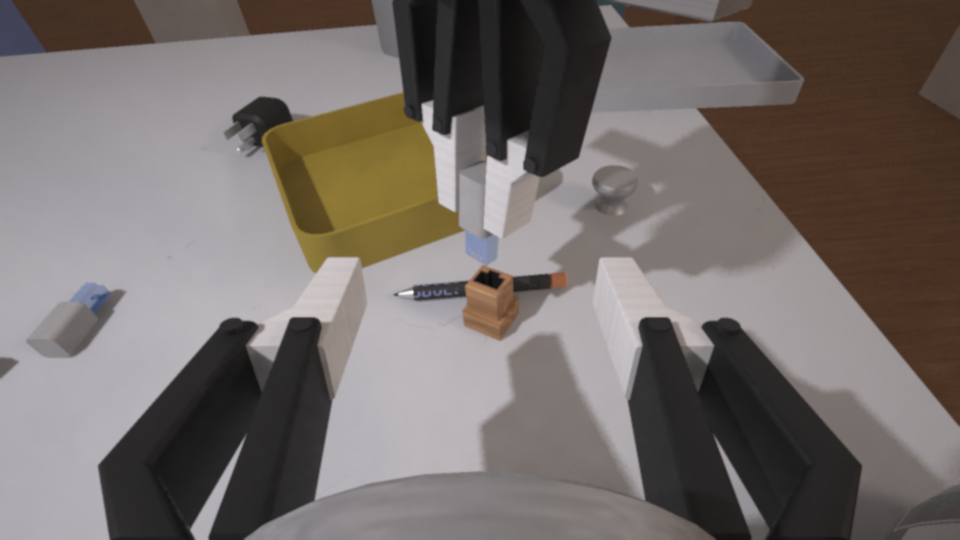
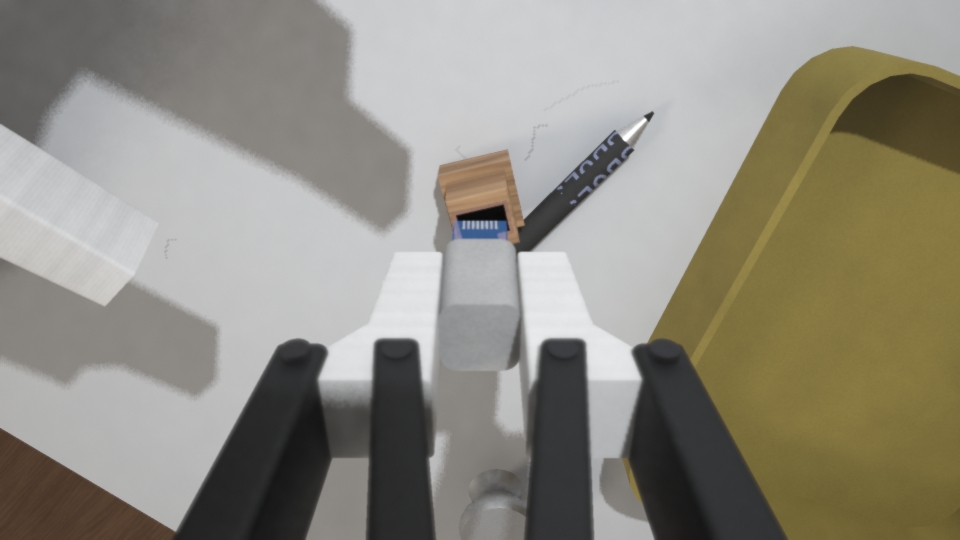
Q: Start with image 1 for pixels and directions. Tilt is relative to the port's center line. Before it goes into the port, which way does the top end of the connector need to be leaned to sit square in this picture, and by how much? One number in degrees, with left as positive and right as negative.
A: 6°

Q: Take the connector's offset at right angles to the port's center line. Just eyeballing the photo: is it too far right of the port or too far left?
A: It's too far left.

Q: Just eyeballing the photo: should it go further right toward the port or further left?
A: It should go further right.

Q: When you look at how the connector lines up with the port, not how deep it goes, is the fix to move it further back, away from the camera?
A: Yes

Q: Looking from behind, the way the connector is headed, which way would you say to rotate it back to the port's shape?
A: Counterclockwise.

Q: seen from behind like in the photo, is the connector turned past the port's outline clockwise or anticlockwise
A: clockwise

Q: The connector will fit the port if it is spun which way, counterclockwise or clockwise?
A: counterclockwise

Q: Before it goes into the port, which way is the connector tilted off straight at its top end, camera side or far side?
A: Far side

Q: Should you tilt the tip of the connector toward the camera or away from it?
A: away
